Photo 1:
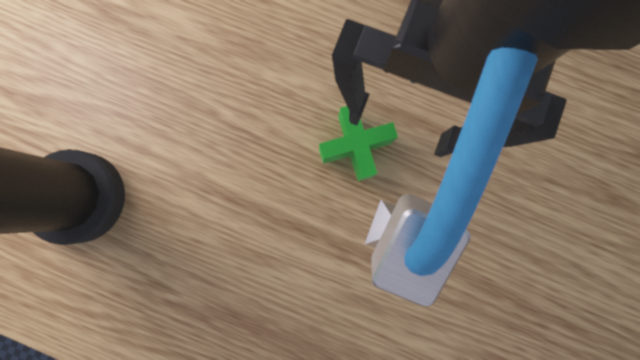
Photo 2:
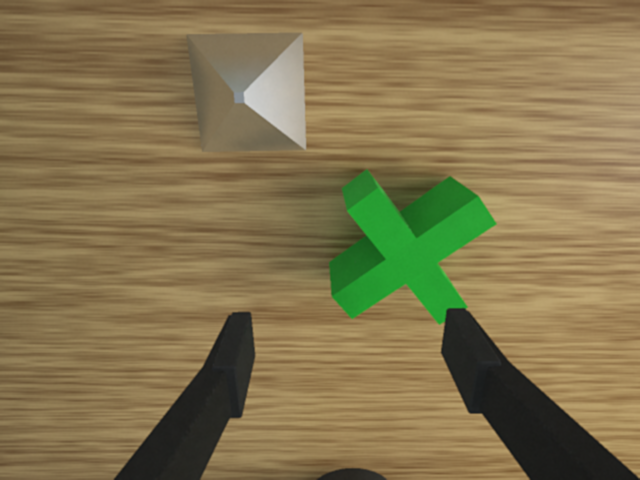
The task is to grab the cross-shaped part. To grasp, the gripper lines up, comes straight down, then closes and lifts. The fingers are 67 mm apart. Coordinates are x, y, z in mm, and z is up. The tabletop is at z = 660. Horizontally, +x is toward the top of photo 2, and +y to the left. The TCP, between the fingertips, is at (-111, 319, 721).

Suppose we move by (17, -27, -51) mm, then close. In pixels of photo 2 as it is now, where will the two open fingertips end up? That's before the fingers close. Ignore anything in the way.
(326, 235) and (471, 232)

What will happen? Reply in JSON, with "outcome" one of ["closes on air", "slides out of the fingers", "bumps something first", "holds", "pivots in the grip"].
{"outcome": "holds"}
